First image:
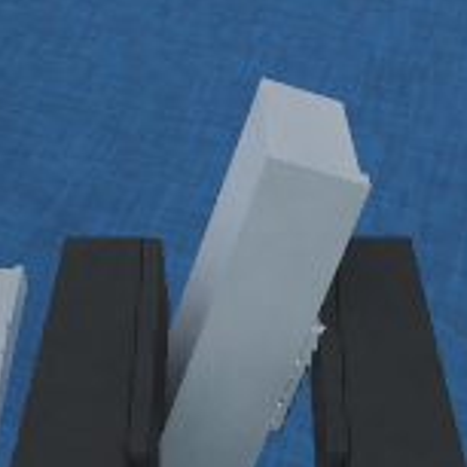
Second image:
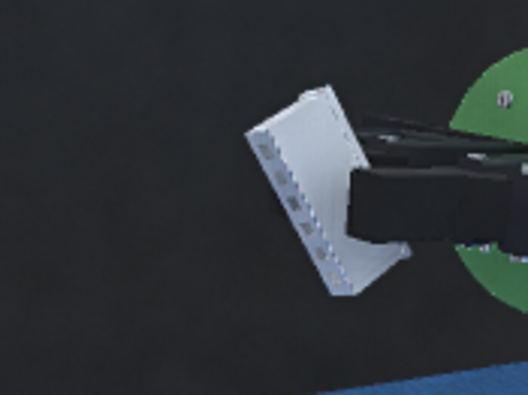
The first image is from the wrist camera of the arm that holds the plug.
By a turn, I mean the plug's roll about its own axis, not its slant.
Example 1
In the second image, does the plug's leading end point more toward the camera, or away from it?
Toward
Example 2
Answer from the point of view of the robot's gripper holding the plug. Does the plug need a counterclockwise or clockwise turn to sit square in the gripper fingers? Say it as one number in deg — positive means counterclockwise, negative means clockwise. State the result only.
18.4
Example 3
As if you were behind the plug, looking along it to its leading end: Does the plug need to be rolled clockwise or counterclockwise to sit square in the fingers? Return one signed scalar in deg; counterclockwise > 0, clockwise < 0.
18.4
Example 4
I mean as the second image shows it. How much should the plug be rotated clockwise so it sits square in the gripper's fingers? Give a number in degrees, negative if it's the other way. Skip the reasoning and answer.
18.4
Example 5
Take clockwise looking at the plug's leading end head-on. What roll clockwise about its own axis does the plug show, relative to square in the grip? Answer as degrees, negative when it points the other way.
-18.4
